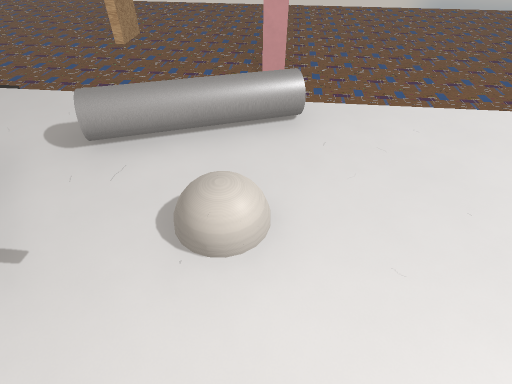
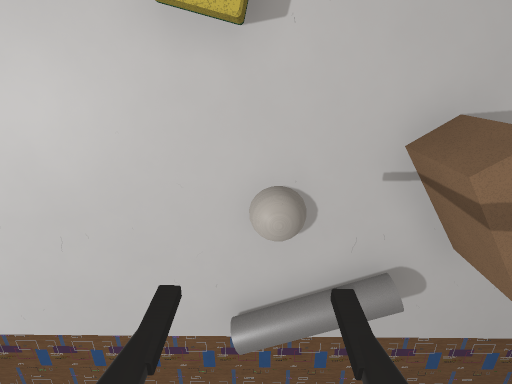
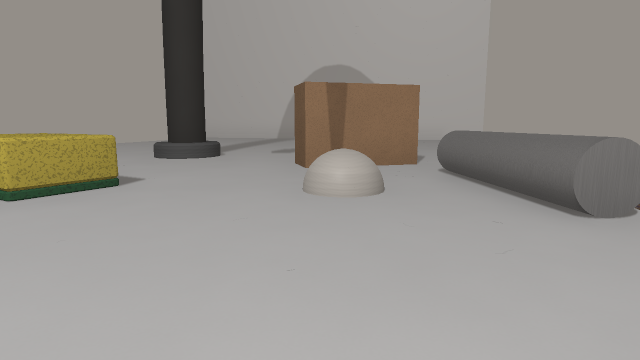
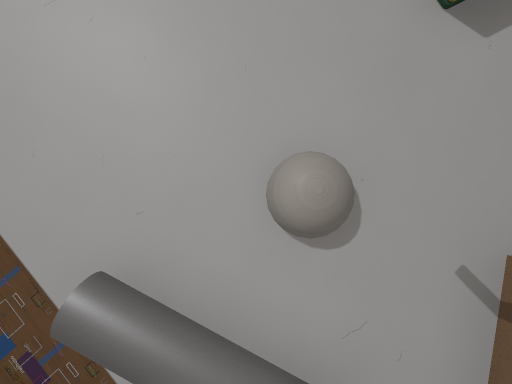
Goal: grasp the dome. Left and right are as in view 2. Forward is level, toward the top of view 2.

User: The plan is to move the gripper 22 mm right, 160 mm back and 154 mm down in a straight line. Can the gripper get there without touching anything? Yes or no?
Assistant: No
